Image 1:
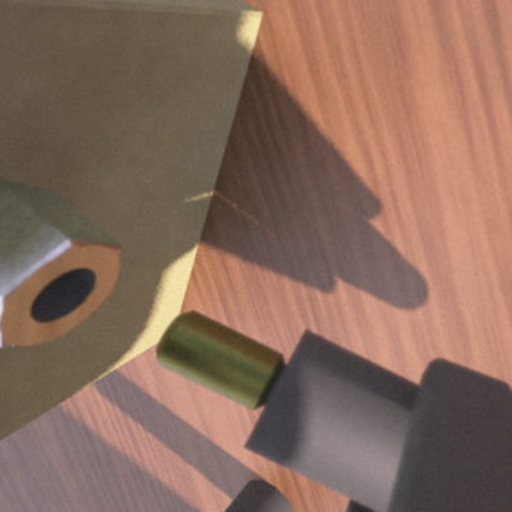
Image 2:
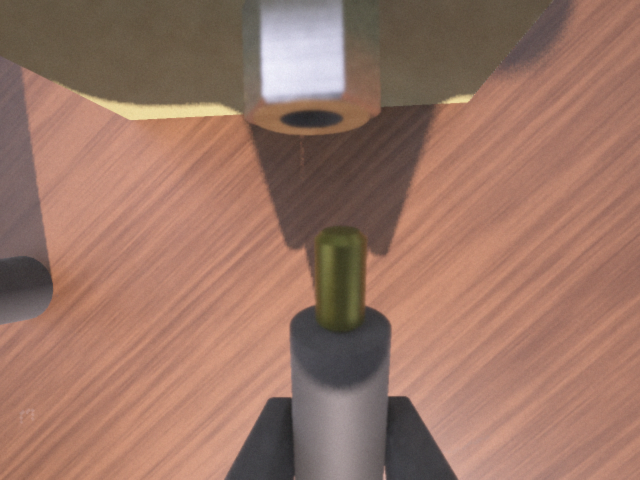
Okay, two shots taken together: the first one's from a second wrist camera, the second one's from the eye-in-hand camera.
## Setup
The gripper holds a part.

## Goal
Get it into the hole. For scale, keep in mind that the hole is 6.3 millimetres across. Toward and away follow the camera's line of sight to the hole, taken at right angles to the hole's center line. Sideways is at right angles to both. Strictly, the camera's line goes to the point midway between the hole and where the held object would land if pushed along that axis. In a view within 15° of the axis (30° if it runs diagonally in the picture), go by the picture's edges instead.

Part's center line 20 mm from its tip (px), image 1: (361, 426)

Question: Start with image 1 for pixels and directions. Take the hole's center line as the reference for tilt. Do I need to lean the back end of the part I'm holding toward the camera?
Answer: Yes.
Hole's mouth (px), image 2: (311, 119)
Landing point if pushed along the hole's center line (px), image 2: (338, 123)
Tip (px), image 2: (340, 230)
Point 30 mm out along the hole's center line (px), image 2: (318, 420)

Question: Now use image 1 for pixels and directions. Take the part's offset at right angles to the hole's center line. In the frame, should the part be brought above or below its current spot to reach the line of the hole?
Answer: Below

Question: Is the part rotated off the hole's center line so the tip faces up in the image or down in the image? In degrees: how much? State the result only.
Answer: Down, 12°

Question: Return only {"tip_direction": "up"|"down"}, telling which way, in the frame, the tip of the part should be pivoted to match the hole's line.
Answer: {"tip_direction": "up"}
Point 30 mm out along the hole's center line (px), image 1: (308, 499)
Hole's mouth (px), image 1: (64, 294)
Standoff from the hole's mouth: 11.0 mm
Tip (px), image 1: (169, 333)
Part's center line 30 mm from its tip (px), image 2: (339, 456)
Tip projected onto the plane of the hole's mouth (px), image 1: (87, 267)

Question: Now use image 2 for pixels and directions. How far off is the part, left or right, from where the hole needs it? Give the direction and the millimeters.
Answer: 2.7 mm right
